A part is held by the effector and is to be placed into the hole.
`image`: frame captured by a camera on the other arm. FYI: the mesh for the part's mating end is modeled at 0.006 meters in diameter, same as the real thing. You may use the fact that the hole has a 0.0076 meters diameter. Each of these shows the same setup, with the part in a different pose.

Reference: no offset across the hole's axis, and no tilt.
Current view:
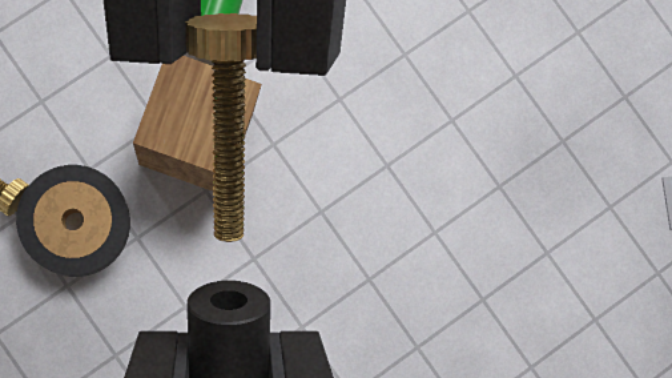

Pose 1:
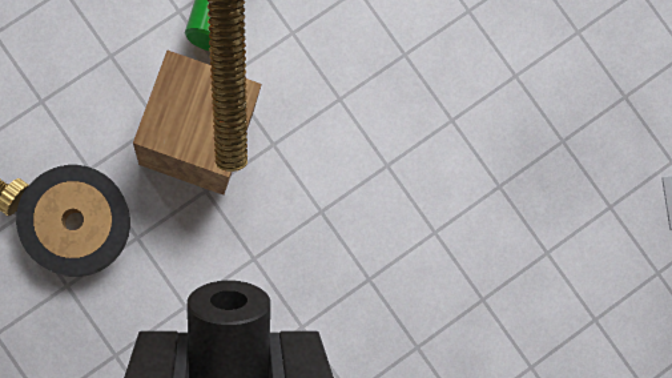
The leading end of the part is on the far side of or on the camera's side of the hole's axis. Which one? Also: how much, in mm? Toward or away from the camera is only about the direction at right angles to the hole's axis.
camera's side, 1.9 mm
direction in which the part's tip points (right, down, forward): [0.03, 0.75, 0.66]
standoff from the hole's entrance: 29.8 mm
